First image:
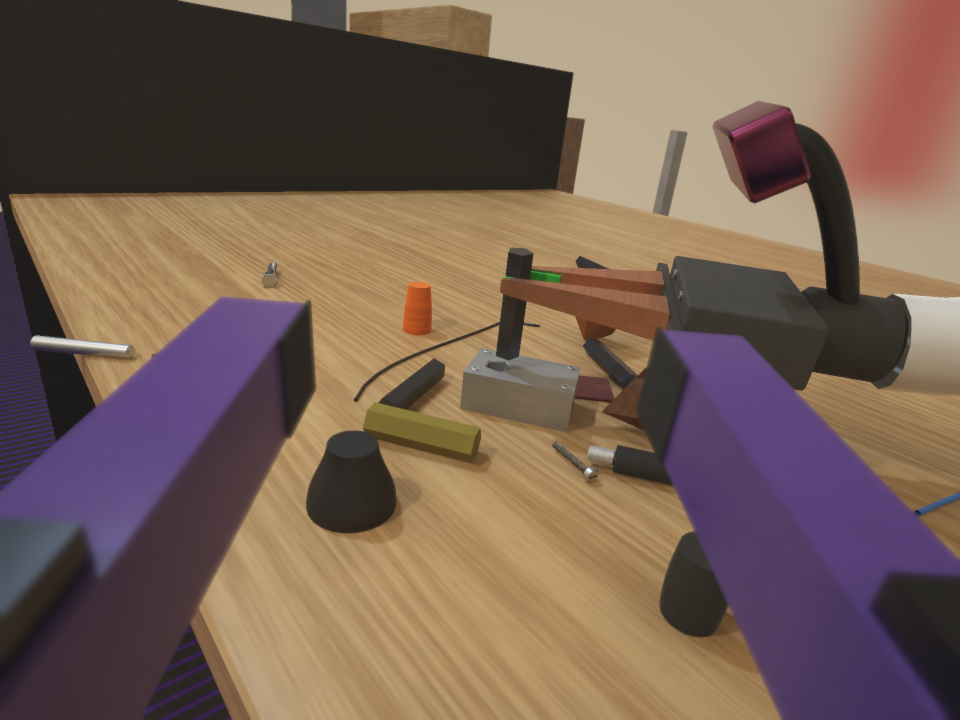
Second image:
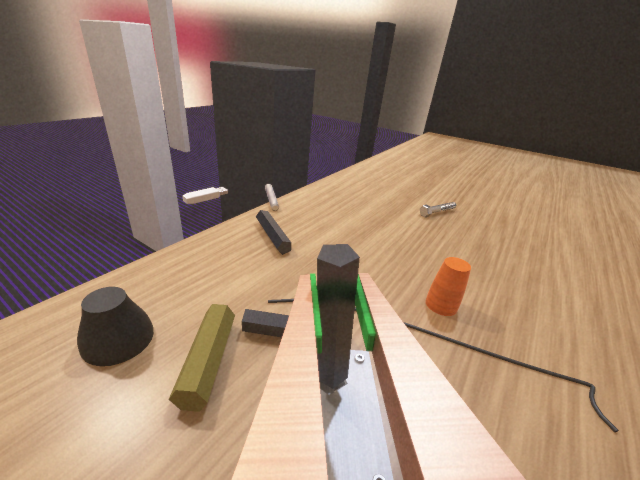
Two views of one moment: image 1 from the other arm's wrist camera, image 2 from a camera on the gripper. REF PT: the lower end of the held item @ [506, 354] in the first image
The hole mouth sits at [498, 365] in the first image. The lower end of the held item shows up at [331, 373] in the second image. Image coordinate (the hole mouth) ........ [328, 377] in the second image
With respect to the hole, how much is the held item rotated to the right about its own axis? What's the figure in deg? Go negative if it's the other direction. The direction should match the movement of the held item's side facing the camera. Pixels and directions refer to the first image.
3
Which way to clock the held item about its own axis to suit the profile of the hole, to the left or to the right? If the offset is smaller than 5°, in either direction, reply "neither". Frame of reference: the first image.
neither
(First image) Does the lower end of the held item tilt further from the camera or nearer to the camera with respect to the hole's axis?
Further
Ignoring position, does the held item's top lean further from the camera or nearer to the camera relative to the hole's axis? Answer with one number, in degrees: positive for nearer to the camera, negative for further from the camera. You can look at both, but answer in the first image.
5
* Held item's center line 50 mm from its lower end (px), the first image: [517, 275]
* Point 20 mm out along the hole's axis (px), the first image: [502, 334]
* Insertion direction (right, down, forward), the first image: [-0.10, 0.91, 0.40]
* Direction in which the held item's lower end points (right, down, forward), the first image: [-0.09, 0.87, 0.48]
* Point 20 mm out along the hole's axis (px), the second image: [333, 348]
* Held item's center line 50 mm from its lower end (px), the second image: [335, 286]
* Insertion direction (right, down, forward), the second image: [-0.07, 0.84, 0.54]
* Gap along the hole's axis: 7.9 mm
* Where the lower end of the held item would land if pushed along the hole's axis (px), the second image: [329, 384]
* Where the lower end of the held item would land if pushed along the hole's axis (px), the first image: [505, 366]
